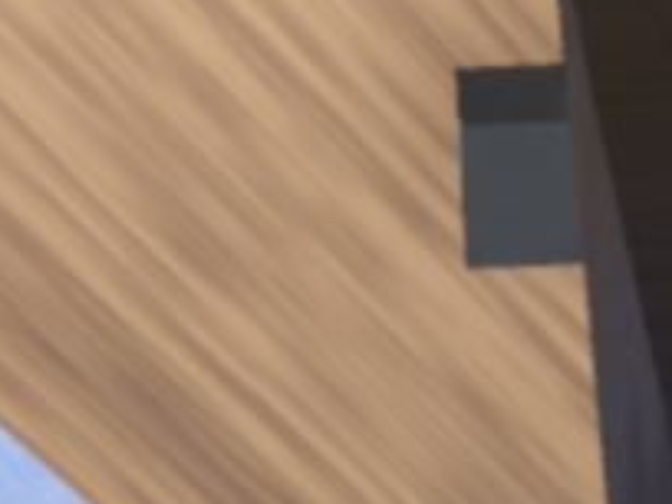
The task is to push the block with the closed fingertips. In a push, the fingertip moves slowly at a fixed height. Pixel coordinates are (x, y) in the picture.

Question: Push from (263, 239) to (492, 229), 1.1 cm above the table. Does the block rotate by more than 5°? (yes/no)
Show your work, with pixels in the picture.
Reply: In the picture, it goes mostly right.
The center of mass is at (530, 162). Projected to the push's height, it's at (531, 168).
The push's line passes below the center of mass.
Pushing right, below the center of mass, turns it counterclockwise.
Answer: yes
